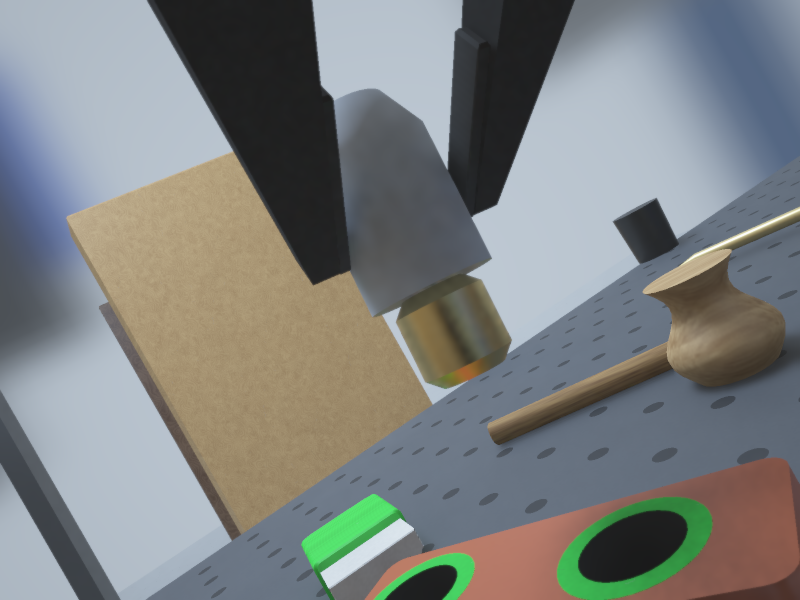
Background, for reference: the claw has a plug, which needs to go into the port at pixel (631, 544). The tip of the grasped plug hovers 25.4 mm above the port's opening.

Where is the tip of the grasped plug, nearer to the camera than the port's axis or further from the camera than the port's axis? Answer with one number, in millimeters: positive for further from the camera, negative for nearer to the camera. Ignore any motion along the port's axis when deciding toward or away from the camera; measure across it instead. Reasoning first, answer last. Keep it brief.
Lower end at [474, 373], port at [631, 544]
Gap along the axis ≈ 25.4 mm
Pushed straight in, it lands at [559, 524]
Its miss has a component of 50.6 px further from the camera
Scale that way ≈ 3.45 px/mm
Offset = 50.6 / 3.45 = 14.7 mm
So: 14.7
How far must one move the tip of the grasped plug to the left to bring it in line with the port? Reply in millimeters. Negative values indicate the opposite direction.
-7.0
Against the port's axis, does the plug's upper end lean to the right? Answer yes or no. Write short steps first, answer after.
Lower end at [474, 373]
30 mm back along its center line: [384, 192]
If it were straight, that would be at [373, 194]
The difference has a component of 10.2 px to the right
At about 6.79 px/mm, that's 10.2 / 6.79 = 1.5 mm
Its upper end leans asin(1.5 / 30) = 3° that way, so its lower end points to the left
So: Yes
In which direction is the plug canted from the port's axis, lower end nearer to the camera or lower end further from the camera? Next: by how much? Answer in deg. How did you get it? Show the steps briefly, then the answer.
If it were straight, the plug would be seen about 81° from end-on
It's seen about 85° from end-on
Its upper end leans 85 - 81 = 4° further from the camera, so its lower end points nearer to the camera
So: 4° nearer
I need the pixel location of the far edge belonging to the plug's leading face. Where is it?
[474, 370]
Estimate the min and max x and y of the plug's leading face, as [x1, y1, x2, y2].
[444, 358, 505, 388]
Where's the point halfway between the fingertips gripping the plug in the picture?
[400, 235]
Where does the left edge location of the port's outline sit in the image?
[579, 571]
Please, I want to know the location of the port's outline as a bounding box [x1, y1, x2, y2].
[578, 510, 687, 583]
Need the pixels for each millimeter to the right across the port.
8.2
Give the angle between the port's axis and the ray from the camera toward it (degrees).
63
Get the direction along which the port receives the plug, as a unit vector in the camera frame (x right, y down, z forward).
[0.49, 0.87, 0.01]
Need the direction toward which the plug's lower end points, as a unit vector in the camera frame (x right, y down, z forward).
[0.44, 0.89, -0.06]
